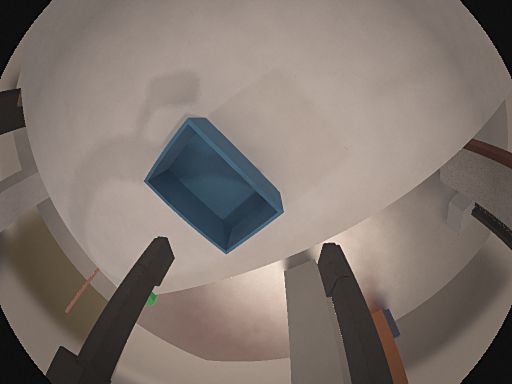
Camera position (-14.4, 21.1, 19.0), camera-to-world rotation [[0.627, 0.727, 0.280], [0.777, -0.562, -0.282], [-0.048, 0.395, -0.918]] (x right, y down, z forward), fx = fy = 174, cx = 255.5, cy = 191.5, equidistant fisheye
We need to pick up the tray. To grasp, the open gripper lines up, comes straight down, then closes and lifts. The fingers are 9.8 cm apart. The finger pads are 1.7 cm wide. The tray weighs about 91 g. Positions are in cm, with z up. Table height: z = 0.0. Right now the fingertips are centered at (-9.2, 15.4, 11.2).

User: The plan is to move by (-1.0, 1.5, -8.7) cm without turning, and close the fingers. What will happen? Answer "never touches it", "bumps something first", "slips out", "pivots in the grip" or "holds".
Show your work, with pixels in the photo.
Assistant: Open fingertips: (210, 181) and (304, 181)
Their height above the table: 2.4 cm
Way in: clear.
The fingers overlap it by 2.4 cm from their tips.
Width at the pads: 2.1 cm
Once gripped, the pads press on it head-on.
Weight: about 91 g
Center of mass: (215, 184), 4.9 cm horizontally from the middle of where it's gripped
The pads can hold that.
Answer: holds

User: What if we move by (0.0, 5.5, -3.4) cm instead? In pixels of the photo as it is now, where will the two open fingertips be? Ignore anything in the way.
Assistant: (237, 183) and (365, 185)

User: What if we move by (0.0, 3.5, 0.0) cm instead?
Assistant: (203, 224) and (366, 224)
